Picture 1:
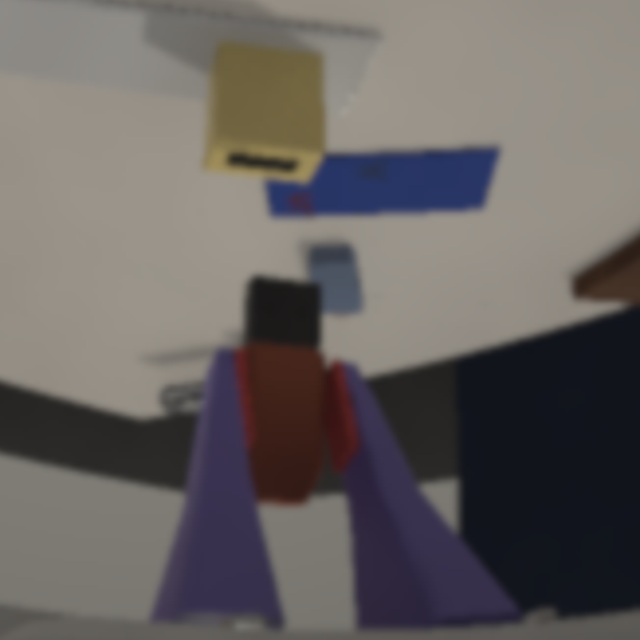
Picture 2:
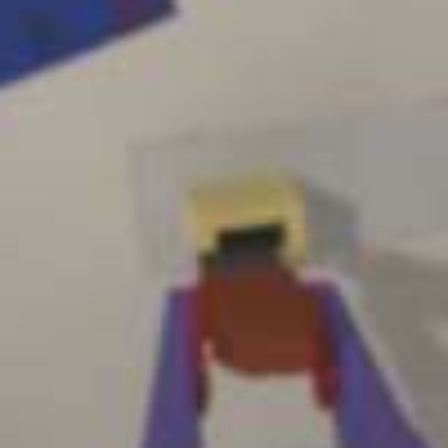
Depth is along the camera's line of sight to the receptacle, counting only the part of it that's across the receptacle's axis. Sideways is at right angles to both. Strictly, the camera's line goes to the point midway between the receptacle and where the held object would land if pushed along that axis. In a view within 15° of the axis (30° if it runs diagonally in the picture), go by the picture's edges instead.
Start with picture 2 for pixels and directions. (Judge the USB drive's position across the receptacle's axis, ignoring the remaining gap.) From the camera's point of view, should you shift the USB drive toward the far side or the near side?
The far side
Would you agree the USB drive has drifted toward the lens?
Yes
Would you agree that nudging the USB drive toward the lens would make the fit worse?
Yes
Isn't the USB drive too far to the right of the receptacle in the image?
No
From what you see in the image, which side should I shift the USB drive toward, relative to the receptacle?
The right
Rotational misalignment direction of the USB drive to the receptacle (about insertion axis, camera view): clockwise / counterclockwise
clockwise
